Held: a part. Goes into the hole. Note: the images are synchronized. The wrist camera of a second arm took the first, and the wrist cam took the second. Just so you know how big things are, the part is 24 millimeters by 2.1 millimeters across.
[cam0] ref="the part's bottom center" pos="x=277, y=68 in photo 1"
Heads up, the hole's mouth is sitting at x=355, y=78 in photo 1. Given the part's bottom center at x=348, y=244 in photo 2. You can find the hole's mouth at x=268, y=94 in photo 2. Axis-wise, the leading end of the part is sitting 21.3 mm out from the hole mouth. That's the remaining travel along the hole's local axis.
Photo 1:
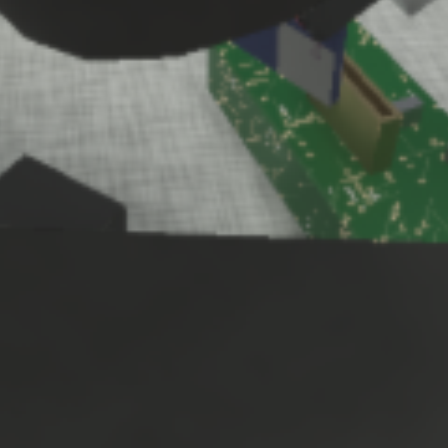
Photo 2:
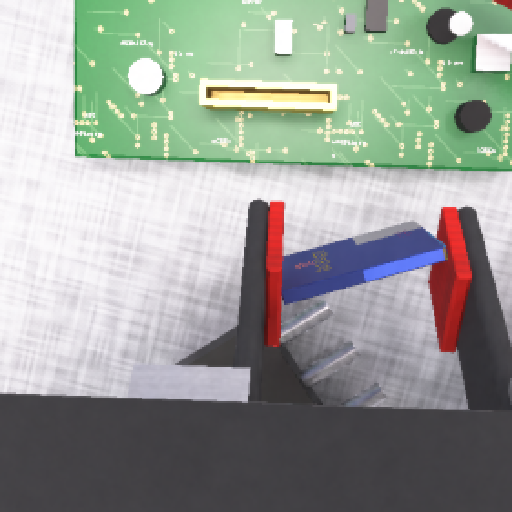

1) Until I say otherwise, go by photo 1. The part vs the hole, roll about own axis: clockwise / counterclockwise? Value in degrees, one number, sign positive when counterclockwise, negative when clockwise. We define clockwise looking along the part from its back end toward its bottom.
18
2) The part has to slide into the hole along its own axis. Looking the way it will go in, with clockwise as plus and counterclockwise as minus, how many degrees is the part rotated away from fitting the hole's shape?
-18°
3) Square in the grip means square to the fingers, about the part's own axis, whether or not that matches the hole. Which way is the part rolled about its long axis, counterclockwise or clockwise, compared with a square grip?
Counterclockwise
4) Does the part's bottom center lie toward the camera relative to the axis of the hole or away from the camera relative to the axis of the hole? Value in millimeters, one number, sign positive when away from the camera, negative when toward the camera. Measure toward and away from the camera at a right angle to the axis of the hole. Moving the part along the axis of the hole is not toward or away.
-28
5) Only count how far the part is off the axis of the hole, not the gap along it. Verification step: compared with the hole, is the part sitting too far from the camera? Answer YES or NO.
NO
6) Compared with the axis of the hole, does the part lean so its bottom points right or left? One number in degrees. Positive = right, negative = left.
2
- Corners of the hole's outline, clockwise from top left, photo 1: x=319, y=45, x=330, y=43, x=394, y=113, x=383, y=117
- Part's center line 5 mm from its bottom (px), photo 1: x=278, y=42
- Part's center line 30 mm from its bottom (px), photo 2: x=363, y=273
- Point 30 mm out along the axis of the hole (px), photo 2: x=264, y=80
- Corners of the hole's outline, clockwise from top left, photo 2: x=206, y=85, x=330, y=90, x=330, y=103, x=206, y=98
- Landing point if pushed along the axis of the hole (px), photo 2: x=341, y=233
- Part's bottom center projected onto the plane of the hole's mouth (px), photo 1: x=268, y=164
